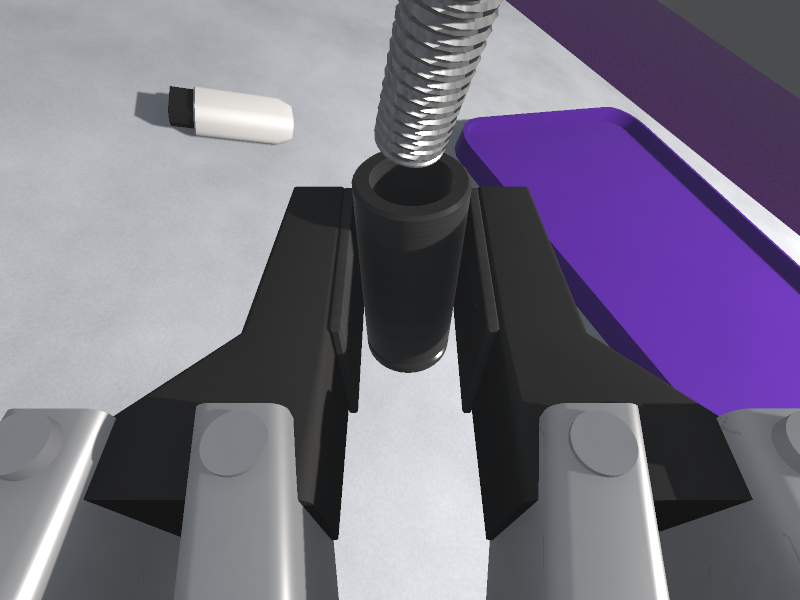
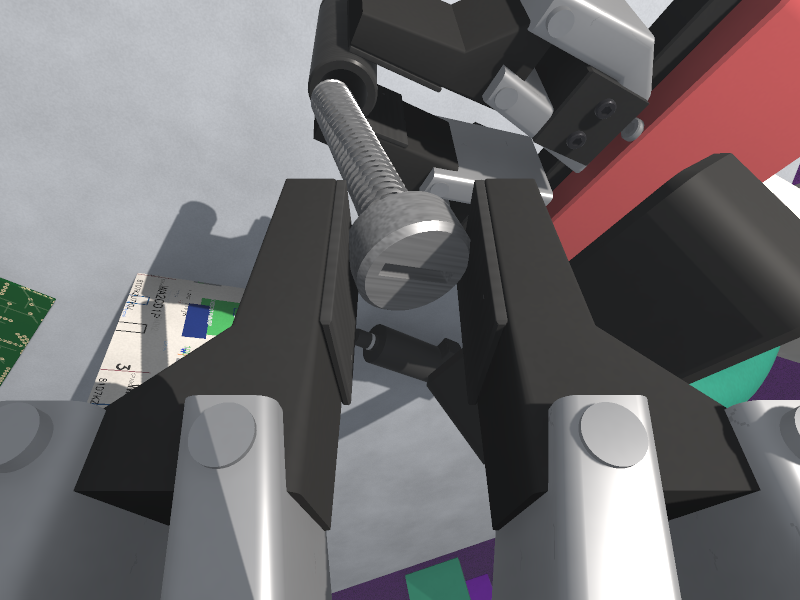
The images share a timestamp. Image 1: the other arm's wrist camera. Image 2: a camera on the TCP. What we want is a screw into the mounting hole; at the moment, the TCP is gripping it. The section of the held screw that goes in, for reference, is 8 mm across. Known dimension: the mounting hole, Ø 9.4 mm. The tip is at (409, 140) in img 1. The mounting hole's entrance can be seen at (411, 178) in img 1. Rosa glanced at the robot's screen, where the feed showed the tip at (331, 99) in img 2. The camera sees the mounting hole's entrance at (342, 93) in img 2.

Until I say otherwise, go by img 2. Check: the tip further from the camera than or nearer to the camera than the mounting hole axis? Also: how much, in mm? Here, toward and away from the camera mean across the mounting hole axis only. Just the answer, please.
0 mm
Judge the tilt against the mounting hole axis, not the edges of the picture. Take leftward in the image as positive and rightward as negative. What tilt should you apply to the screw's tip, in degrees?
-16°
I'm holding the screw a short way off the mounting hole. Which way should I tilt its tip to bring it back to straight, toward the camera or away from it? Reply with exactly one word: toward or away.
toward
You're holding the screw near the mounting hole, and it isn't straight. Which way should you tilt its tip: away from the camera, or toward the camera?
toward
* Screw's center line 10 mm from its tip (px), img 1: (433, 55)
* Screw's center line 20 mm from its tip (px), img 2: (360, 158)
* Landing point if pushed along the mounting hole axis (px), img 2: (331, 90)
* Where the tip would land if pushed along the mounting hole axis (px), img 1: (409, 167)
